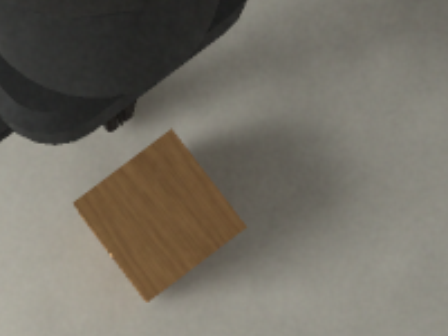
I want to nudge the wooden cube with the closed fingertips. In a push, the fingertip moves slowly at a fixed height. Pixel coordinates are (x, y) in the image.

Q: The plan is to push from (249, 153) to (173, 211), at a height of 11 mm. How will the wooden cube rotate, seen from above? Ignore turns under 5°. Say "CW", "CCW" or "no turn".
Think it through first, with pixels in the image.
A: In the image, it goes mostly left.
The center of mass is at (157, 221).
The push's line passes through the center of mass.
Pushing left, through the center of mass, slides it with almost no turn.
Answer: no turn
